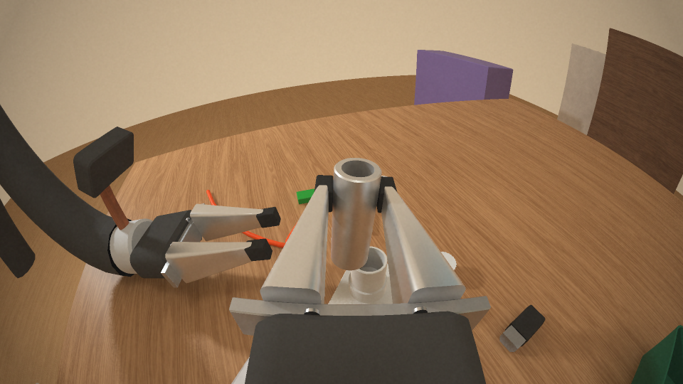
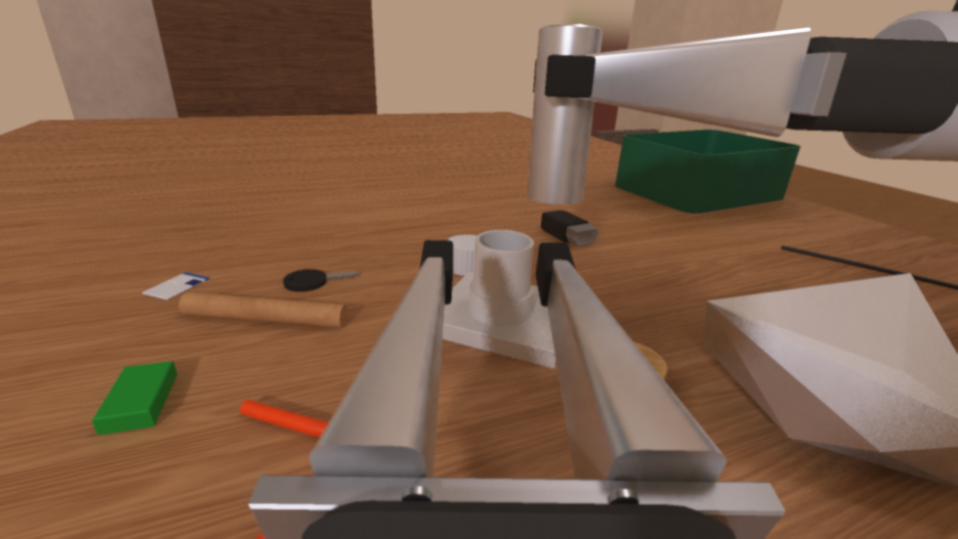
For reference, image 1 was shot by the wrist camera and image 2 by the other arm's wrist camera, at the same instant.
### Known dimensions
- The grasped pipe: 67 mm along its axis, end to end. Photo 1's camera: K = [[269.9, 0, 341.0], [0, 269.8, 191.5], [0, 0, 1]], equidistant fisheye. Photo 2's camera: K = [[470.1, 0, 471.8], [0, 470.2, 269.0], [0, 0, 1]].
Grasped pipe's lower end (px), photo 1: (349, 256)
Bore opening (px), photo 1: (369, 259)
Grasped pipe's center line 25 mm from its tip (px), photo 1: (352, 228)
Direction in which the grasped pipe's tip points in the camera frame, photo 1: [-0.05, 0.82, 0.58]
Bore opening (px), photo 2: (504, 240)
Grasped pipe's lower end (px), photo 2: (554, 198)
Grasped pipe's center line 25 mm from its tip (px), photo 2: (560, 139)
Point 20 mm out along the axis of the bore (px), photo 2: (507, 201)
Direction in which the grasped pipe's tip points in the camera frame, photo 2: [-0.03, 0.93, 0.35]
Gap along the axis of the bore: 27.0 mm
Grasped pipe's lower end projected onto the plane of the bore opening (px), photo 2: (548, 253)
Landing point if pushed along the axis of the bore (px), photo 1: (349, 279)

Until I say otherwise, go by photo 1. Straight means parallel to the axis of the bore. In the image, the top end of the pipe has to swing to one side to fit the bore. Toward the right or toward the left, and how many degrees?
Toward the left, 5°

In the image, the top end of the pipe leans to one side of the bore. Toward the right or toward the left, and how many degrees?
Toward the right, 5°

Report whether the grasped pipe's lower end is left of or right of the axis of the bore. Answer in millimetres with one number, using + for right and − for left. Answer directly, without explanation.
-14.4

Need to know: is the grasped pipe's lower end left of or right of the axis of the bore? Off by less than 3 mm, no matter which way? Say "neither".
Left

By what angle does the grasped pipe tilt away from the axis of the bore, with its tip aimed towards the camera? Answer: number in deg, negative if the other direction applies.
0

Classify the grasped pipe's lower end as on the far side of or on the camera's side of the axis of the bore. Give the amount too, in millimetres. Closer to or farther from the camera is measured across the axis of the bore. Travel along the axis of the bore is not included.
20.4 mm to the camera's side
